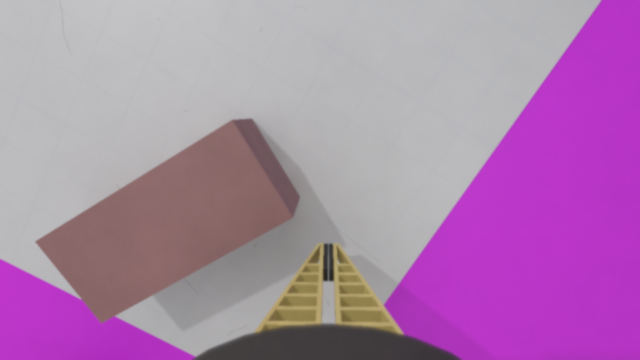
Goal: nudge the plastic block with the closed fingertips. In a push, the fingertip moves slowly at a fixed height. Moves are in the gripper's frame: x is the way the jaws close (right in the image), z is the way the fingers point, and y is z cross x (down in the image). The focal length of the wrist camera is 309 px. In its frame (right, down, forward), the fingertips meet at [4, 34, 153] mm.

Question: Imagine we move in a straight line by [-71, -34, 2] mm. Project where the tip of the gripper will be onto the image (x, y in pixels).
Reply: [179, 182]

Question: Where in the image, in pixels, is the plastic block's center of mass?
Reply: [179, 217]

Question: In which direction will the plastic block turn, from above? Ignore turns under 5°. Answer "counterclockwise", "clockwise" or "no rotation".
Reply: counterclockwise
